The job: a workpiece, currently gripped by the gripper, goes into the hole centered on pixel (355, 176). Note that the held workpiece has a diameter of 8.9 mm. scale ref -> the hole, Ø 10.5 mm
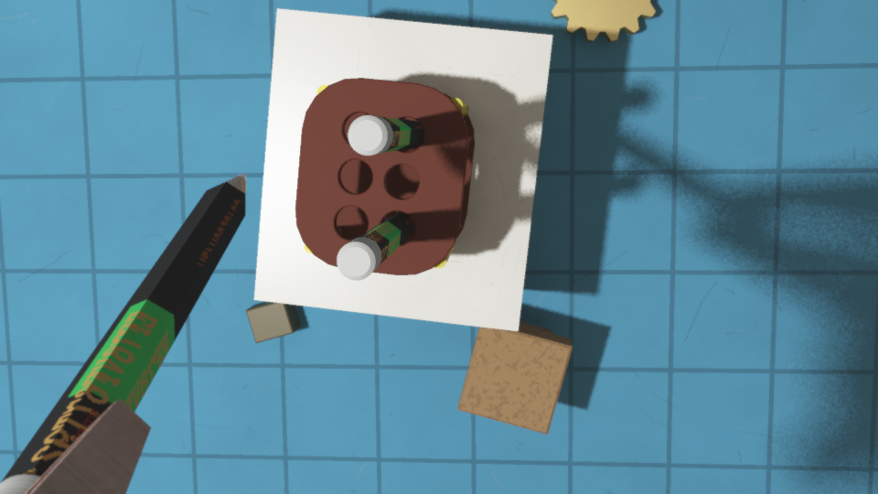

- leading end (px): [243, 175]
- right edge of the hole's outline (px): [372, 176]
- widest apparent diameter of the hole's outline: 35 px
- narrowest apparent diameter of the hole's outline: 34 px
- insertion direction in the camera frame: [0.09, -0.12, 0.99]
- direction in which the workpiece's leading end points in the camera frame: [0.03, -0.42, 0.91]
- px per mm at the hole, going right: 3.3

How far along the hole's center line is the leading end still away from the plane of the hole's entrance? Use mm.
Hard to tell from nearly end-on: roughly 76 to 105 mm. A look from the side would settle it.
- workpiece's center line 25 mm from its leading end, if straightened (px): [204, 181]
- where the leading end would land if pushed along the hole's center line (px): [326, 162]

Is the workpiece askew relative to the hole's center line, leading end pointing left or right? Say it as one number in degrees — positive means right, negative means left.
-3

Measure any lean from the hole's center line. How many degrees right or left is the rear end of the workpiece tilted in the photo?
3° right.

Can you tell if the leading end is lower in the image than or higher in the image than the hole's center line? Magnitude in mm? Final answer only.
4.4 mm higher

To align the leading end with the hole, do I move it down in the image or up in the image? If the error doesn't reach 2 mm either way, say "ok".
down

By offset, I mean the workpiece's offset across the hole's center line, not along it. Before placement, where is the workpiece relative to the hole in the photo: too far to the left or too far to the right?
It's too far to the left.

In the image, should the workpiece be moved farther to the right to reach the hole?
Yes

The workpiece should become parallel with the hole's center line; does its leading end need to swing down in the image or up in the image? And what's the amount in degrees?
18° down

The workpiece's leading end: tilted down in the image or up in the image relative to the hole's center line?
up
